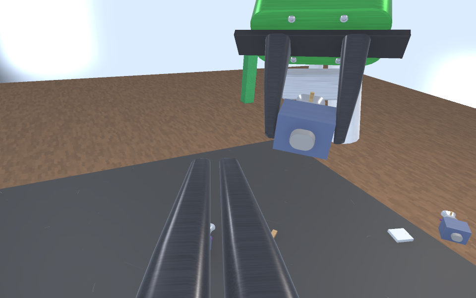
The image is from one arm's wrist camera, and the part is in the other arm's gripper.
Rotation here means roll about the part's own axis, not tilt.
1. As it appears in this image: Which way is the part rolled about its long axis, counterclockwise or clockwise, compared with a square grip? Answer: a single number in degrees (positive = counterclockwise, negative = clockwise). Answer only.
-7
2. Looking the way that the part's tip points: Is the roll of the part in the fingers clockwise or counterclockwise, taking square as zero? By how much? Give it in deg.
Counterclockwise, 7°
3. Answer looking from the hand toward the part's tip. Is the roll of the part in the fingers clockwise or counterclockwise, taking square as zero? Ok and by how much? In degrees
Counterclockwise, 7°
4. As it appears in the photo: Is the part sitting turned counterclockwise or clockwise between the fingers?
Clockwise
